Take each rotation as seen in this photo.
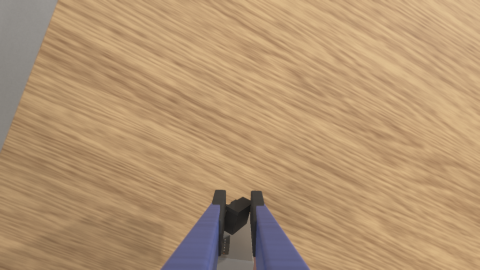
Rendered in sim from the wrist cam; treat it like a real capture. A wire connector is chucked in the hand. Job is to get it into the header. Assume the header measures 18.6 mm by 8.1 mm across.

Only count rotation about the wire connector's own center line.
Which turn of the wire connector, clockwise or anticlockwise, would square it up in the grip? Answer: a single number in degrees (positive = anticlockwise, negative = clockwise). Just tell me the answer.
29
